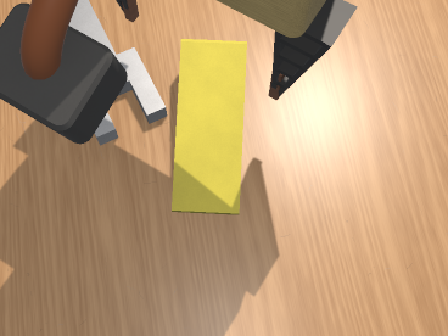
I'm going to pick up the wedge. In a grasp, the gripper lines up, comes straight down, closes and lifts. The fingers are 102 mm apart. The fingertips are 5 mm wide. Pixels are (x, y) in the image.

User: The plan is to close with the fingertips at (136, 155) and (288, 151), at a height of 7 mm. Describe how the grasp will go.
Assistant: It's held firmly, and lifts cleanly.
